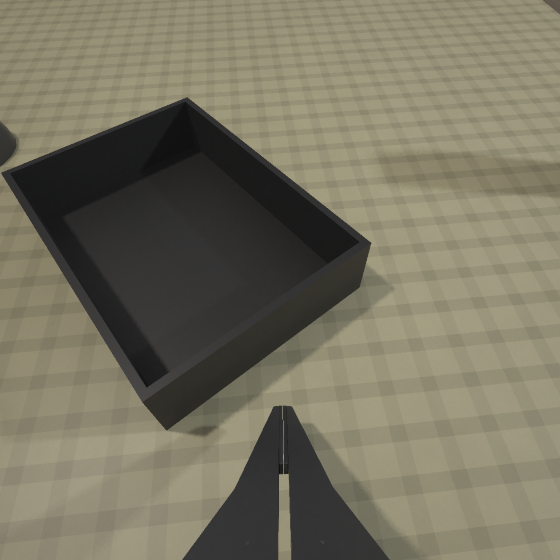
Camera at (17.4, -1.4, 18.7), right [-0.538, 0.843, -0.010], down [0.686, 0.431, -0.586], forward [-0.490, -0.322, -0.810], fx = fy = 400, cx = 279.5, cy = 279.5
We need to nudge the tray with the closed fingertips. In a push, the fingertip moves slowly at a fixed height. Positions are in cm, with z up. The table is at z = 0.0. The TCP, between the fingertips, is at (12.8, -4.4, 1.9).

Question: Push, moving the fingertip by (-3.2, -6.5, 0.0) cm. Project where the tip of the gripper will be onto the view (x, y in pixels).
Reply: (209, 289)

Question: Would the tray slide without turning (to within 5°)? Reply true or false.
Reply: true

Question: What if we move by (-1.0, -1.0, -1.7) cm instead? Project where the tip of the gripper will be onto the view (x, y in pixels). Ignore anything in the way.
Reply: (275, 392)

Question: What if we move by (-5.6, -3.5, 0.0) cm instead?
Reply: (282, 282)
